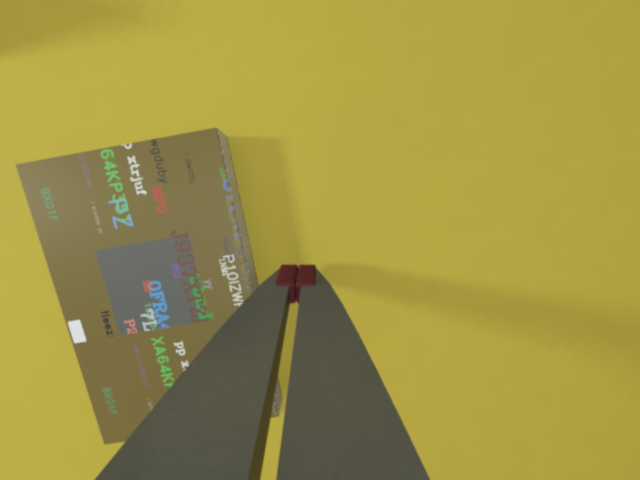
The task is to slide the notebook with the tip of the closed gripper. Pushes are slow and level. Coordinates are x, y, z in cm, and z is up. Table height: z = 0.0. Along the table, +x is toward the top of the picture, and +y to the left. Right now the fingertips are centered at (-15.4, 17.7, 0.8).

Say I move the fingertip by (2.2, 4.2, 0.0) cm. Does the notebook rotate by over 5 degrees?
Yes.
